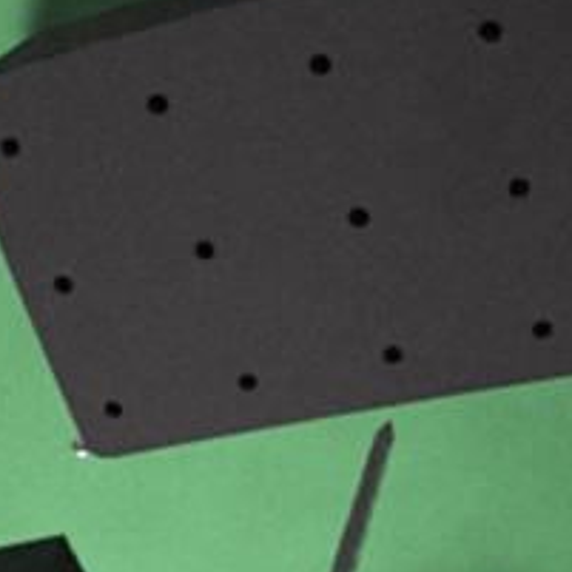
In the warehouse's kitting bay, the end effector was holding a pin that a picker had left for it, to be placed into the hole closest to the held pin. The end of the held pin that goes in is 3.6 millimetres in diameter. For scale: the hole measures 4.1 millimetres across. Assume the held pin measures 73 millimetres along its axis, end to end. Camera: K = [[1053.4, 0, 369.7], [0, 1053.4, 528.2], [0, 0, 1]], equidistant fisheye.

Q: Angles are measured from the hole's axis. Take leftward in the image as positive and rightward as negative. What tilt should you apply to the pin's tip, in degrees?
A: 9°
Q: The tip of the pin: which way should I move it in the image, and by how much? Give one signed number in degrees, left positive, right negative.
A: 9°
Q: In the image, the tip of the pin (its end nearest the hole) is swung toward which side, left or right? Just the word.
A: right
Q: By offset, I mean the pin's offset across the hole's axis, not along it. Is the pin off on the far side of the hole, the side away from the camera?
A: No
